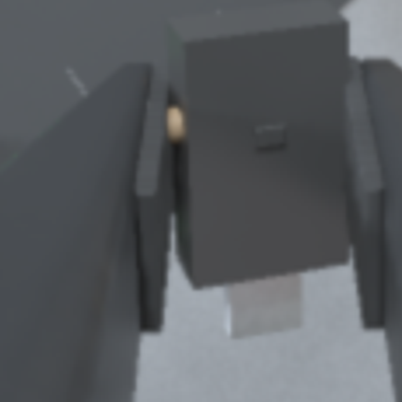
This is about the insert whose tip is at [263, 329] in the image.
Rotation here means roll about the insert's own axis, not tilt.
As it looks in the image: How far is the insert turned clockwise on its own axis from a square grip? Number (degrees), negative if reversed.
-17
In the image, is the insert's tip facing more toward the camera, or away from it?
Away
